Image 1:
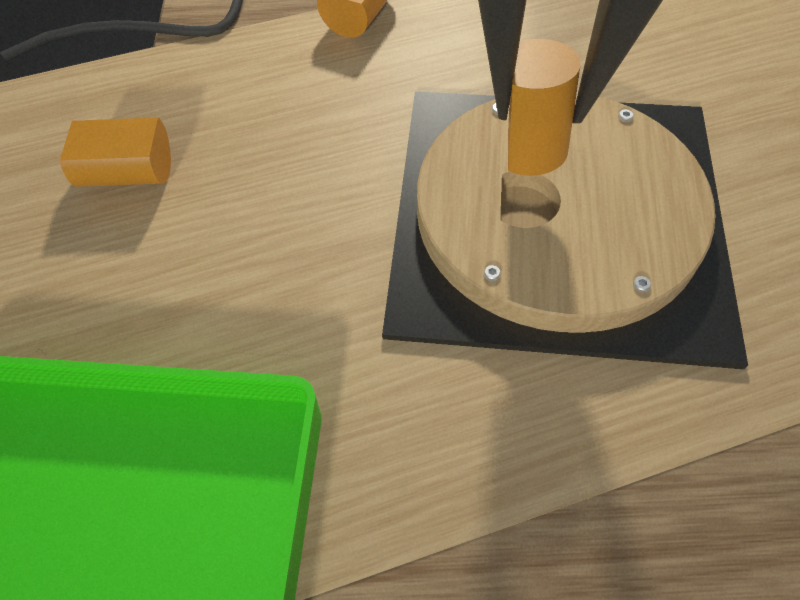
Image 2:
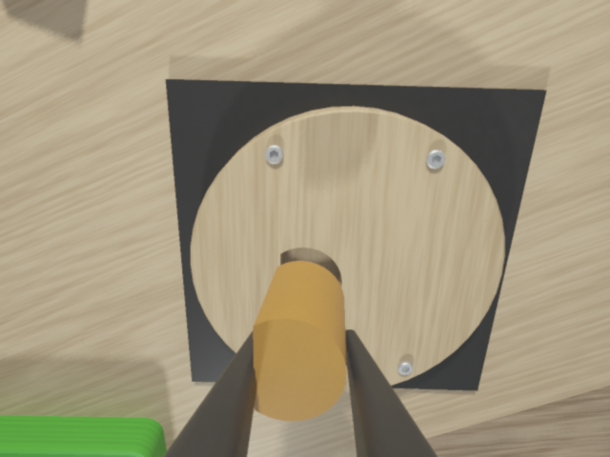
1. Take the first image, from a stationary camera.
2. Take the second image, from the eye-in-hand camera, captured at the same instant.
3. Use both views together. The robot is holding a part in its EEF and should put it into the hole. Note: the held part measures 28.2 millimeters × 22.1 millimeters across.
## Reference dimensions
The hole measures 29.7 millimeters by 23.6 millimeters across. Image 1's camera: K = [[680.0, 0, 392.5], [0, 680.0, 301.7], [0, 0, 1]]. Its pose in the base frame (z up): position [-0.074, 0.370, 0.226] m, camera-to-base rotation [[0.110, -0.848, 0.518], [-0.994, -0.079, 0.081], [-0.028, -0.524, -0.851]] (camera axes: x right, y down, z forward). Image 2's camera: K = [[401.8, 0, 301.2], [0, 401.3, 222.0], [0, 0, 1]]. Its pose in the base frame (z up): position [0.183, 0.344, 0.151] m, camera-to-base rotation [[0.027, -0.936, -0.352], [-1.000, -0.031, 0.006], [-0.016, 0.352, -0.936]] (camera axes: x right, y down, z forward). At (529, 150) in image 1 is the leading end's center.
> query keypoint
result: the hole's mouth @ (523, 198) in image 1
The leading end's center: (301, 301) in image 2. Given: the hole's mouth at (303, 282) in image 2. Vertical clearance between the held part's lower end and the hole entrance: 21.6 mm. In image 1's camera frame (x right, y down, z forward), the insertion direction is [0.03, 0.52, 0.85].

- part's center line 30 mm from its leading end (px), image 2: (290, 354)
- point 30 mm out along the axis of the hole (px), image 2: (301, 330)
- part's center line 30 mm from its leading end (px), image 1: (535, 81)
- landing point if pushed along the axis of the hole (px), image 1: (522, 188)

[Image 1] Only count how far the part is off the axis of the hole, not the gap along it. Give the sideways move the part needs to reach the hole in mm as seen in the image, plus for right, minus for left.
+1.2 mm

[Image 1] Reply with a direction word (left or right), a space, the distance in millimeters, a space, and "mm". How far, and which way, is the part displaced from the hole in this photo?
left 1.2 mm

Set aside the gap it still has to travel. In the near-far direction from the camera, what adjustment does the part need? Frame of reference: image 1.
Move it nearer the camera.

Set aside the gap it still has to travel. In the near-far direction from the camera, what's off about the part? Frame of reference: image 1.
It's too far from the camera.

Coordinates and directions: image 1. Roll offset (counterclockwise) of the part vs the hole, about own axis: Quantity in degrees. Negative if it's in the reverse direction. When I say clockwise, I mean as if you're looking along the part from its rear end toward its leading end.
1
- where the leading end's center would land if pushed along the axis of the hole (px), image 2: (302, 270)
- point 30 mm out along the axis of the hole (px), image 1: (534, 144)

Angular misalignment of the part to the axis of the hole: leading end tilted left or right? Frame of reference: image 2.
right
